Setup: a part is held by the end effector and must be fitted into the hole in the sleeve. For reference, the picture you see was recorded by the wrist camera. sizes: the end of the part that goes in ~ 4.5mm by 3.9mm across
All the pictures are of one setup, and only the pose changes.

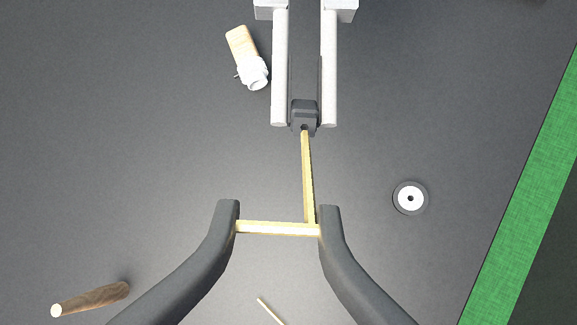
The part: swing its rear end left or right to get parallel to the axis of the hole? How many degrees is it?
0°
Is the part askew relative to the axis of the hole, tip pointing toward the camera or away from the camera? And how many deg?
0°
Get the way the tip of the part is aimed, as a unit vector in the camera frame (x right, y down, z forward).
[0.01, -0.52, 0.85]

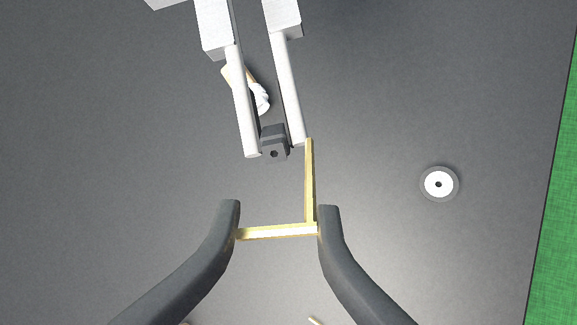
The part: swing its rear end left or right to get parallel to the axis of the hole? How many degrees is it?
Right, 2°
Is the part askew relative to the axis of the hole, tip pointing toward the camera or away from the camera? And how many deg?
Away, 3°
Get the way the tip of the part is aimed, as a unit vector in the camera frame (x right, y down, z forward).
[0.05, -0.47, 0.88]

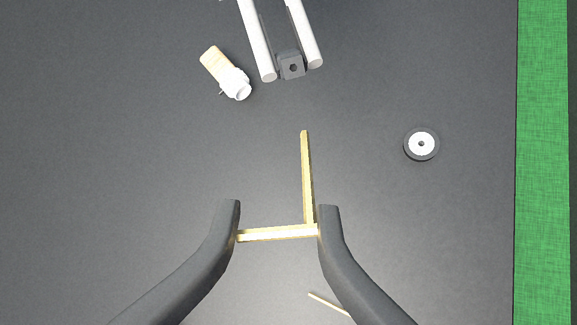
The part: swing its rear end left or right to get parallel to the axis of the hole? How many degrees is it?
Right, 8°
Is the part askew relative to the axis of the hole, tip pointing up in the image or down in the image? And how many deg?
Up, 7°
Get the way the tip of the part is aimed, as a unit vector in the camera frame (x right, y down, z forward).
[0.01, -0.52, 0.85]

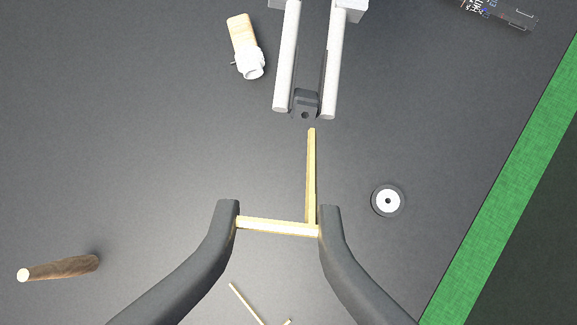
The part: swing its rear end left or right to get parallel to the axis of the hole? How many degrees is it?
Right, 3°
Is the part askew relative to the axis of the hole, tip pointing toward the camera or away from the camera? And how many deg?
Toward, 1°
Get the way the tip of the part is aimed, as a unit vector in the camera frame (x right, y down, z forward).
[0.06, -0.54, 0.84]

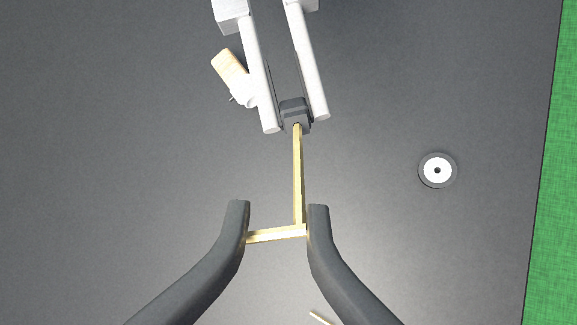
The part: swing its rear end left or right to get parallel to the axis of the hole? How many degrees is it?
Right, 5°
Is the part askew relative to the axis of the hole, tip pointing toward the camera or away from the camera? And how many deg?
Toward, 5°
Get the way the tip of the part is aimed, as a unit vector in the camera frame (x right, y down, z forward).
[0.01, -0.57, 0.82]

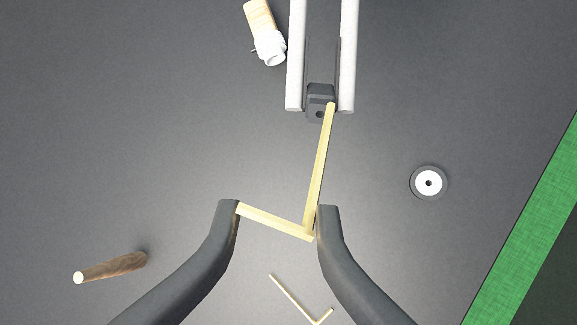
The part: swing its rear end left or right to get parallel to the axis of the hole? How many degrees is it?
Right, 9°
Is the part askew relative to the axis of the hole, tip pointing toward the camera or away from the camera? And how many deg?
Toward, 10°
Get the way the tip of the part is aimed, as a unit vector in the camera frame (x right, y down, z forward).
[0.20, -0.72, 0.66]

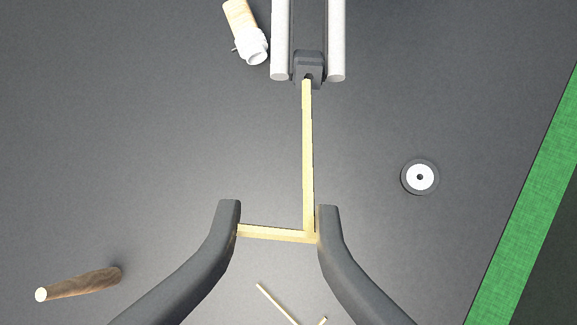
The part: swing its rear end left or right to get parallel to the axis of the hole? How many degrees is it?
Right, 4°
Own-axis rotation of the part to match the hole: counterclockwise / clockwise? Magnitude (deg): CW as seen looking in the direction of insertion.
Counterclockwise, 13°
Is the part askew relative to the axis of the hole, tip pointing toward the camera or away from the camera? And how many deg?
Toward, 27°
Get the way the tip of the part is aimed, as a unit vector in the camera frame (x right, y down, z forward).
[0.01, -0.86, 0.50]

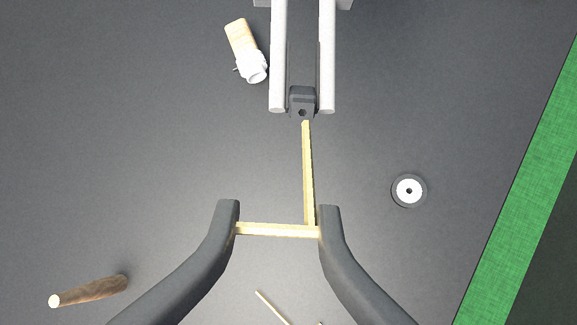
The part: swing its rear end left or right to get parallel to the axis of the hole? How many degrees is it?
Right, 1°
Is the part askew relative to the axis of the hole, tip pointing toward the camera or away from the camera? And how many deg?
Toward, 5°
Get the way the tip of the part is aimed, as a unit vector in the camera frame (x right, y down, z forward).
[0.02, -0.60, 0.80]
